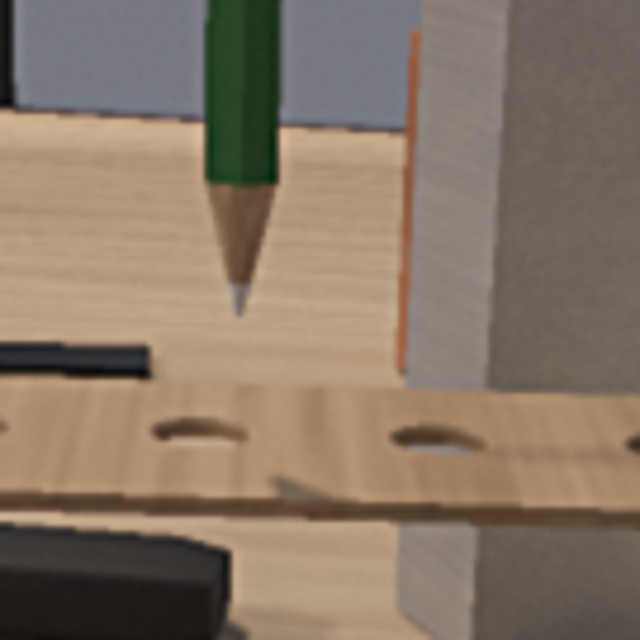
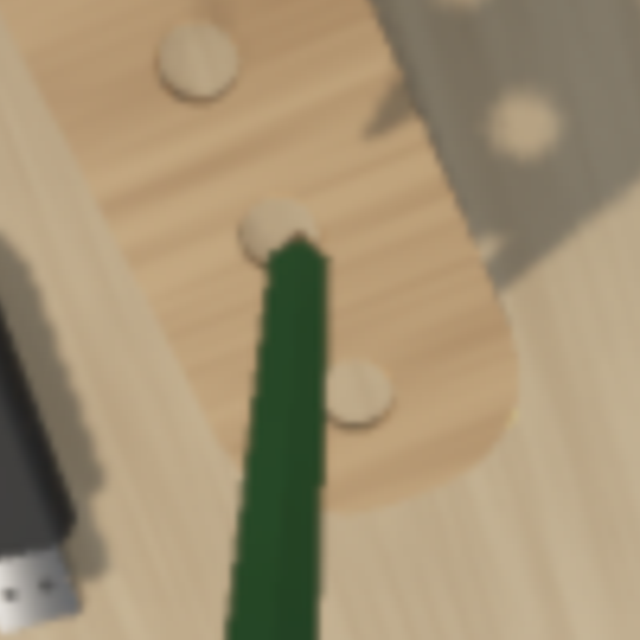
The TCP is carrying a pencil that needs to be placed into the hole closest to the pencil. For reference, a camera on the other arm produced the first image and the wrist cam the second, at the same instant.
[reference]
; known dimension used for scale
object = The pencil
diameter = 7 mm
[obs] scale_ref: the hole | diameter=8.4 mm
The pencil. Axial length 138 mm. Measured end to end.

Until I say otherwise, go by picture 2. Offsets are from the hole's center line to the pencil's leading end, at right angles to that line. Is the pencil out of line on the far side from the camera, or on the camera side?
On the camera side, 4.7 mm.
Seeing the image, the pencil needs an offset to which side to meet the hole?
The left
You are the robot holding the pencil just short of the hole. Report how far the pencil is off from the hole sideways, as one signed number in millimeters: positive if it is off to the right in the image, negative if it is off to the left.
+2.2 mm
